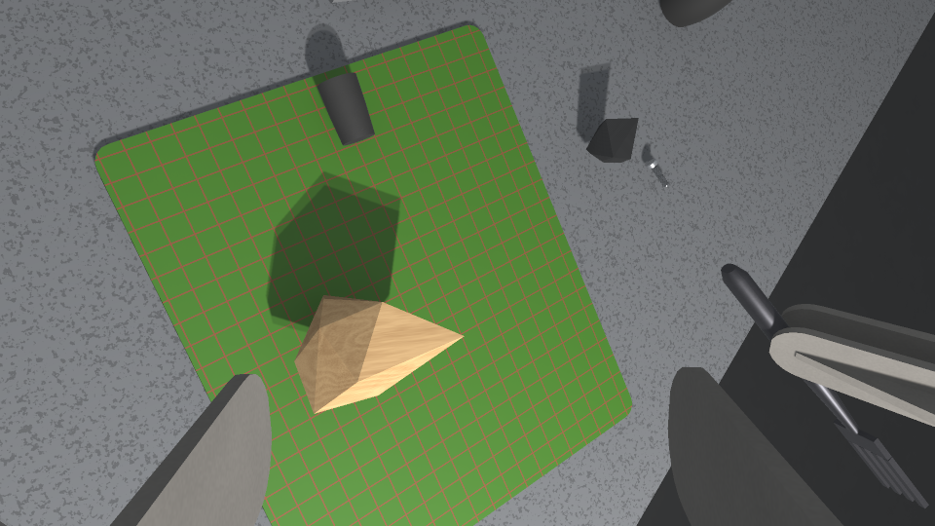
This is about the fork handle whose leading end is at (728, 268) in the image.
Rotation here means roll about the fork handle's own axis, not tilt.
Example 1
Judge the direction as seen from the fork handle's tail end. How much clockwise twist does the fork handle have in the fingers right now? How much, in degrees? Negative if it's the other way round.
-27
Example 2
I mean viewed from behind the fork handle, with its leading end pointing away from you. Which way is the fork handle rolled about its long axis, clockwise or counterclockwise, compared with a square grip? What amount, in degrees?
counterclockwise, 27 deg
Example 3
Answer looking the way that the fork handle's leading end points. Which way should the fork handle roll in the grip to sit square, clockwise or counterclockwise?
clockwise
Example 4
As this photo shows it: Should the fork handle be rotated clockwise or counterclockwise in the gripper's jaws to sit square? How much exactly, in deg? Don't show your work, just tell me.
counterclockwise, 27 deg
